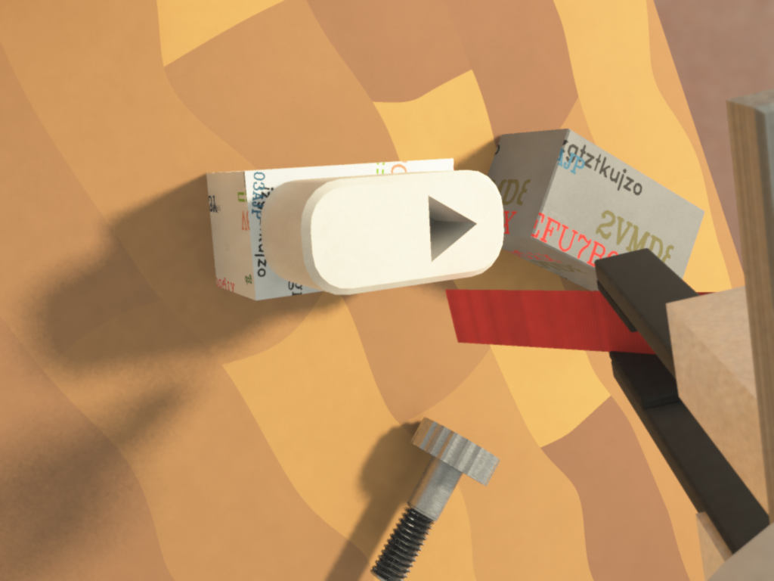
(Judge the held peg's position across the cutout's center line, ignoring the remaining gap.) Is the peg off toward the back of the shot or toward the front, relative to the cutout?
Toward the back

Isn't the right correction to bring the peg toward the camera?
Yes

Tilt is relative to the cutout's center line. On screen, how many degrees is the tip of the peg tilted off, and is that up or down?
8°, down

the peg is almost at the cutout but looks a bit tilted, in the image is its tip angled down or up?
its tip is angled down.

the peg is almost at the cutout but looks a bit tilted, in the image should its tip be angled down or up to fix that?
its tip should be angled up.

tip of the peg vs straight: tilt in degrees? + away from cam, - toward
-20°

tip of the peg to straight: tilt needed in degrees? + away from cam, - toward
+20°

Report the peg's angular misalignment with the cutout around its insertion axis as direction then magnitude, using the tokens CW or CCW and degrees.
CCW 14

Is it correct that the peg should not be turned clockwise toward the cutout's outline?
No

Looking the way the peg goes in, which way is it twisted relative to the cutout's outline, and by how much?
Counterclockwise, 14°

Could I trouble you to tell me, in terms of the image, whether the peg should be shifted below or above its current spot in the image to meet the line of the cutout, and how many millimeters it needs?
Above, 19.4 mm

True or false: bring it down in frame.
False

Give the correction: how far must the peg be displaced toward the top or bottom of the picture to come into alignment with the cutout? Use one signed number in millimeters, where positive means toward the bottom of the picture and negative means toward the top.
-19.4 mm
